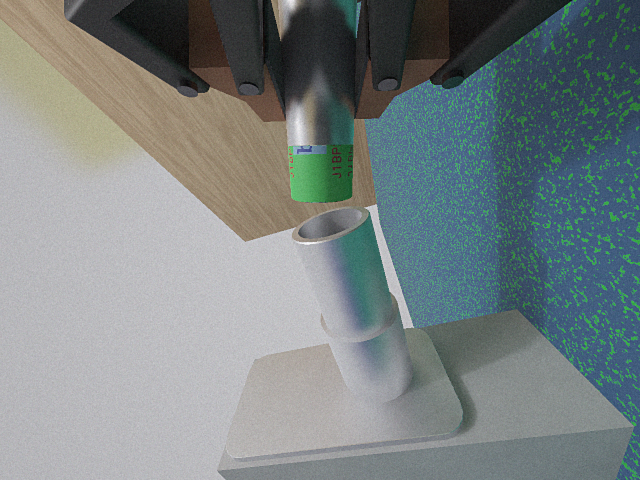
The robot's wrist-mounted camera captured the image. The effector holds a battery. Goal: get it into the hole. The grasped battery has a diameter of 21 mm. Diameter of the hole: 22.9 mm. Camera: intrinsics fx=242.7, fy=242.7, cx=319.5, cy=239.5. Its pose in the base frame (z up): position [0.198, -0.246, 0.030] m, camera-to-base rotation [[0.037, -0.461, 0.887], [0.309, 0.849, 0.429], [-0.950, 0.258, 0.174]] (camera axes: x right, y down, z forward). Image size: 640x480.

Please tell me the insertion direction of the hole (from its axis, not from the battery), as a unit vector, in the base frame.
[-0.04, 1.00, 0.00]
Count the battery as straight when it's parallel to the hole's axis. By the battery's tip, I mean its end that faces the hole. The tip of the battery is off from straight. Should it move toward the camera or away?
away
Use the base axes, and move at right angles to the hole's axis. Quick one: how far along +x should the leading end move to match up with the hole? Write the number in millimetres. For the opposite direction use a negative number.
-3.8
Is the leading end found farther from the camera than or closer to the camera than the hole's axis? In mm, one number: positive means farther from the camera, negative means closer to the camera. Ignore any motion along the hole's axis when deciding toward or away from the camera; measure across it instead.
+3.8
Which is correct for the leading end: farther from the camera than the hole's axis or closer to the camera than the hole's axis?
farther
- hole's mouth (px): (329, 222)
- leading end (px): (321, 197)
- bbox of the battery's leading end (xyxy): [291, 191, 352, 203]
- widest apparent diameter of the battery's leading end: 61 px
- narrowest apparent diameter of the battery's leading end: 12 px
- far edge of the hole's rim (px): (326, 212)
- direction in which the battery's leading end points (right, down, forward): [0.02, 0.93, 0.36]
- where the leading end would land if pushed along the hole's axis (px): (328, 218)
